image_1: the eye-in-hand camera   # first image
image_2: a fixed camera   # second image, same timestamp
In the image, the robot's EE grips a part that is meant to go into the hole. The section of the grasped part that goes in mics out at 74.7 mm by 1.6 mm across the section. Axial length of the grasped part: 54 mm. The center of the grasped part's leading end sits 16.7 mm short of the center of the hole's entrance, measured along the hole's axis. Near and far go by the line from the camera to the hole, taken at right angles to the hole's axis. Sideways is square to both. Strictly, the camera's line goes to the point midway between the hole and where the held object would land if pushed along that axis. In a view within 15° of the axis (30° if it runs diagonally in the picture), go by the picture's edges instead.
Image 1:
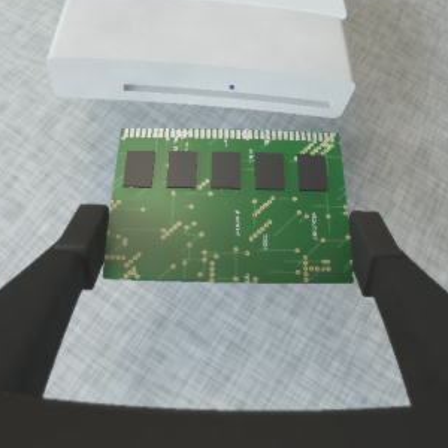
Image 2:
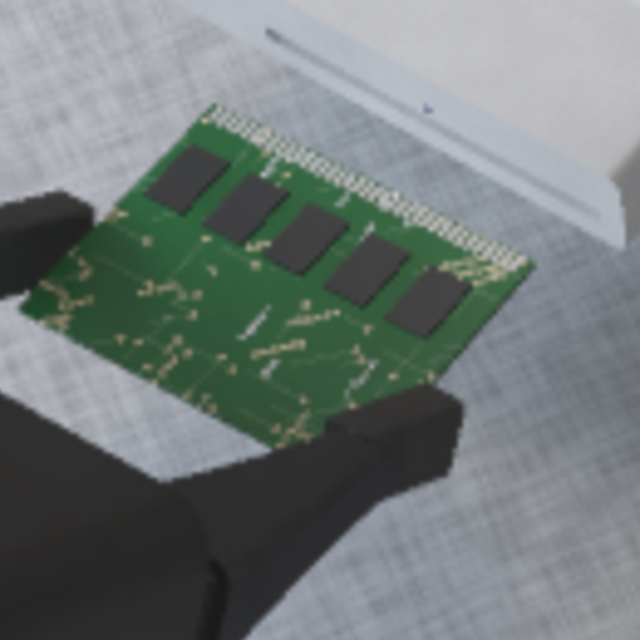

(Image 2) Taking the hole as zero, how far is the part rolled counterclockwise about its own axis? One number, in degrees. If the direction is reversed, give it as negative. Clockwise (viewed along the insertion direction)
6
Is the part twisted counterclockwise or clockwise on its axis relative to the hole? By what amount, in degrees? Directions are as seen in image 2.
6° counterclockwise
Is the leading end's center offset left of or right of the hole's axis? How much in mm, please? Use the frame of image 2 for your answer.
0.7 mm left
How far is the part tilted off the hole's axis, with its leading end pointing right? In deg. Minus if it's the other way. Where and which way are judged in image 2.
0
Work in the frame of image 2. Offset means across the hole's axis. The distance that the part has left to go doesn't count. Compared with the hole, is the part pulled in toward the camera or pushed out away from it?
Pulled in
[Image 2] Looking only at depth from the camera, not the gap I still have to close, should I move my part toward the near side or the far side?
Toward the far side.
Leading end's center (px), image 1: (230, 130)
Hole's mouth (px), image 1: (229, 94)
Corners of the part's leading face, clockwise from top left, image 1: (125, 127), (334, 132), (333, 134), (126, 130)
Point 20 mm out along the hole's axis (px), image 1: (229, 140)
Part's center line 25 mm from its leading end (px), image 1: (229, 195)
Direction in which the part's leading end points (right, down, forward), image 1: [0.02, -0.91, 0.41]
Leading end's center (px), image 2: (372, 182)
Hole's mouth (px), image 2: (431, 123)
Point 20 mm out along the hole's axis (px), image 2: (361, 199)
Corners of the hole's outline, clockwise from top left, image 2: (265, 26), (600, 212), (602, 224), (268, 38)
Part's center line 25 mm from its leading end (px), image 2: (283, 279)
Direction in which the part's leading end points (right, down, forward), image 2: [0.52, -0.67, 0.52]
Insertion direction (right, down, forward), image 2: [0.52, -0.67, 0.52]
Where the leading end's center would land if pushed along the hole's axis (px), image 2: (430, 119)
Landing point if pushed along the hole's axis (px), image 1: (230, 92)
